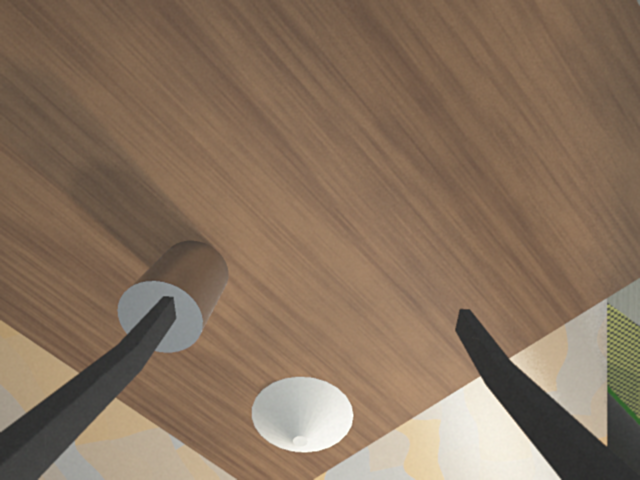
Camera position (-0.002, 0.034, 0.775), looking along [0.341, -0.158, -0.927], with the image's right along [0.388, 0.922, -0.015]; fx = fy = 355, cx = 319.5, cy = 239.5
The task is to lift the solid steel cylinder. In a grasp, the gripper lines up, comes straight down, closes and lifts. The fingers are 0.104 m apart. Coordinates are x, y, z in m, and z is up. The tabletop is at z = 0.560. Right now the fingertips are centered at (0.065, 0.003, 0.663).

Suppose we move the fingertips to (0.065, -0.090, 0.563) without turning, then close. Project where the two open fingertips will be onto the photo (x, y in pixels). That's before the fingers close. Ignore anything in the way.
(115, 269) and (270, 276)

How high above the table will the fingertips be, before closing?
0.003 m

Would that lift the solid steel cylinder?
Yes
